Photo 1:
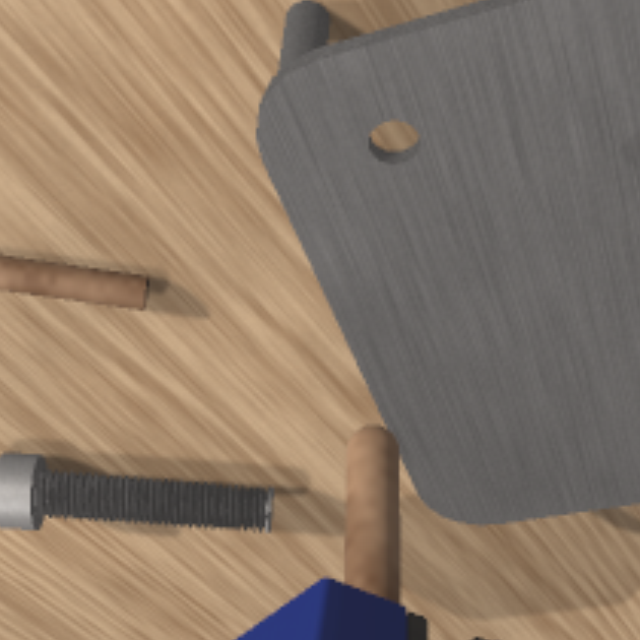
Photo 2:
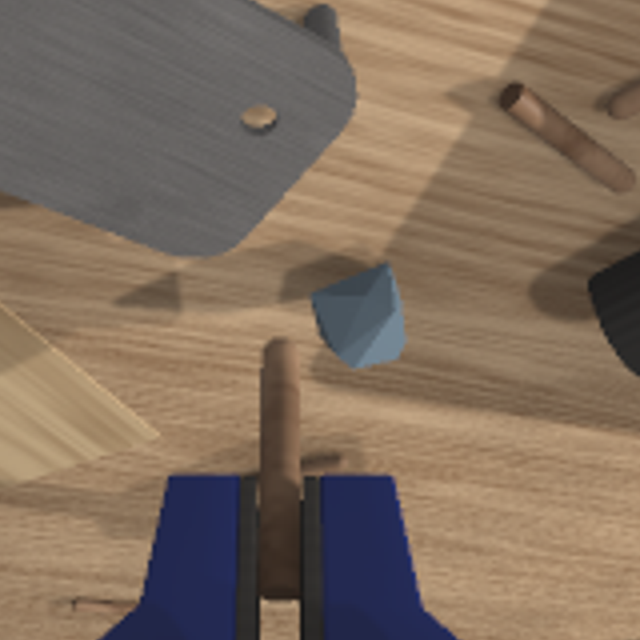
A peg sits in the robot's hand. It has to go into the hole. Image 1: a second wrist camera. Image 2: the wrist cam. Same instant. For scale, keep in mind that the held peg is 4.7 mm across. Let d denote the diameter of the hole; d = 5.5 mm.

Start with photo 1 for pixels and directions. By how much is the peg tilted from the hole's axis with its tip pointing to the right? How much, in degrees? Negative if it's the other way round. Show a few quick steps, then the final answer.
Tip at (373, 430)
10 mm back along its center line: (372, 524)
If it were straight, that would be at (367, 520)
The difference has a component of 5.8 px to the right
At about 11.67 px/mm, that's 5.8 / 11.67 = 0.5 mm
Its rear end leans asin(0.5 / 10) = 3° that way, so its tip points to the left
Answer: -3
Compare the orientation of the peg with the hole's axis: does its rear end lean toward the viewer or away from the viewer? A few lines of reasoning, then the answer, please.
If it were straight, the peg would be seen about 50° from end-on
It's seen about 53° from end-on
Its rear end leans 53 - 50 = 3° away from the viewer, so its tip points toward the viewer
Answer: Away
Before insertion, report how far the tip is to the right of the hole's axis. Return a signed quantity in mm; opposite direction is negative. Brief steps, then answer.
Tip at (373, 430), hole at (394, 142)
Gap along the axis ≈ 39.5 mm
Pushed straight in, it lands at (392, 141)
Its miss has a component of 2.3 px to the left
Scale that way ≈ 9.51 px/mm
Offset = 2.3 / 9.51 = 0.2 mm
Answer: -0.2
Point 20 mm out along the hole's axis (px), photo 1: (385, 277)
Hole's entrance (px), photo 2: (259, 121)
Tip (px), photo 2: (280, 341)
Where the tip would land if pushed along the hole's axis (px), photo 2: (261, 120)
